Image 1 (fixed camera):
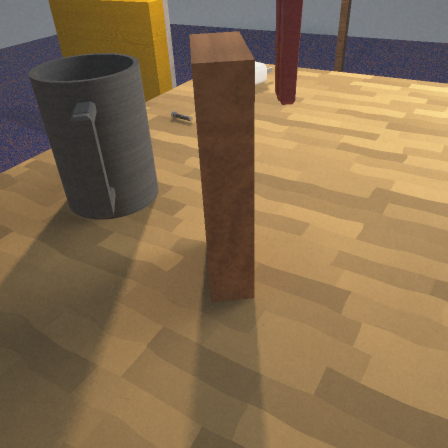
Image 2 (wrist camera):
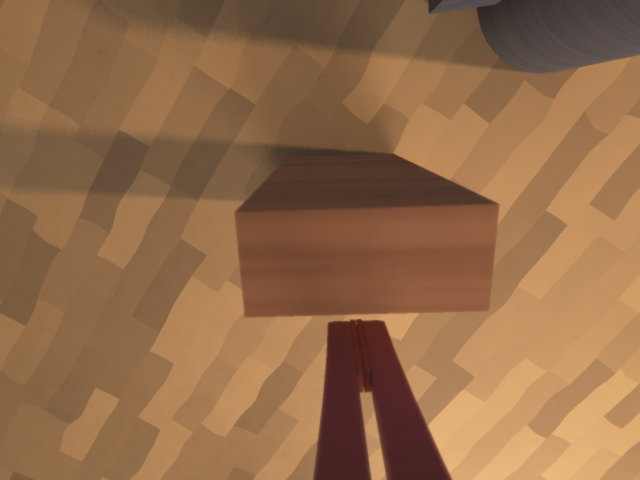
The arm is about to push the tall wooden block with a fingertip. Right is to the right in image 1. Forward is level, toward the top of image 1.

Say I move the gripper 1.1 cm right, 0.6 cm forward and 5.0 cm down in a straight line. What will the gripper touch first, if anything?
Nothing
